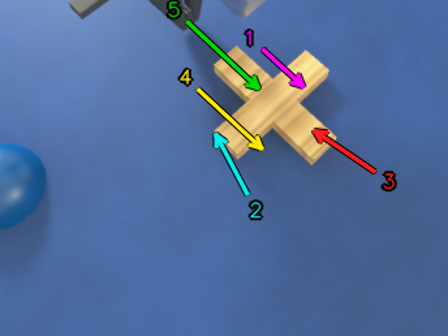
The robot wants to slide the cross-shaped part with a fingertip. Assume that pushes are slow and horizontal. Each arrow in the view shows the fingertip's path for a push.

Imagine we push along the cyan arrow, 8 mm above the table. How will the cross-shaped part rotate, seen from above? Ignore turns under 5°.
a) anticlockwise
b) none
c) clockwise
c
